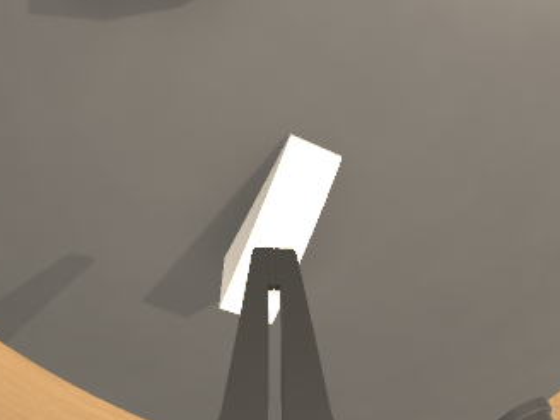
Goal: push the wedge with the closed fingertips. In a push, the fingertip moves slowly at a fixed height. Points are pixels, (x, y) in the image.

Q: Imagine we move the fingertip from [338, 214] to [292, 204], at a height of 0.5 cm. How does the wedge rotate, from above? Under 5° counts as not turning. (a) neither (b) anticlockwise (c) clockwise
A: b
